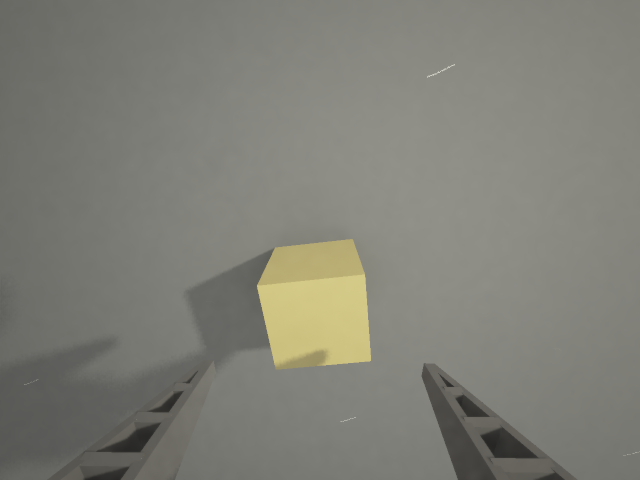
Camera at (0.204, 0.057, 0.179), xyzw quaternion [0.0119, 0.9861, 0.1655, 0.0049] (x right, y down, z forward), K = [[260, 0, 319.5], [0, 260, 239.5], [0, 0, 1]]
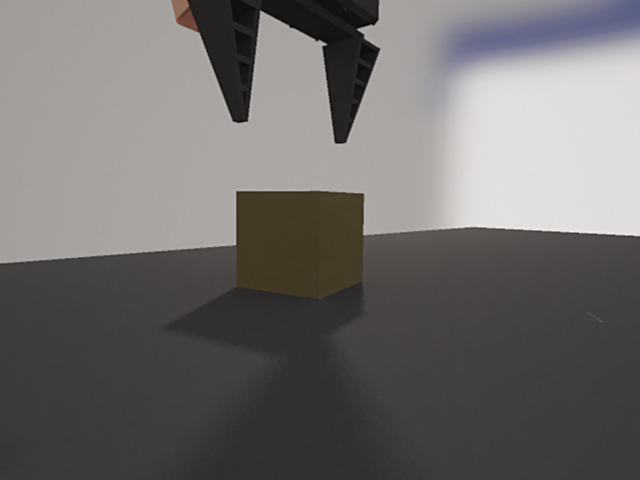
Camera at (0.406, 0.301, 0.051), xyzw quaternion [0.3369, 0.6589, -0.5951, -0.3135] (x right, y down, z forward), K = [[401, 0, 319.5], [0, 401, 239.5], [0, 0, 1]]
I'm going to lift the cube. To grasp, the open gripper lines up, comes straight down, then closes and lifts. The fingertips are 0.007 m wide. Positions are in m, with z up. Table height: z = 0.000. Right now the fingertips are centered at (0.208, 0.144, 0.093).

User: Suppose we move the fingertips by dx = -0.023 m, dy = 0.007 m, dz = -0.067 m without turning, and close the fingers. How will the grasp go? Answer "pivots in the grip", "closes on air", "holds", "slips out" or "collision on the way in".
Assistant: collision on the way in
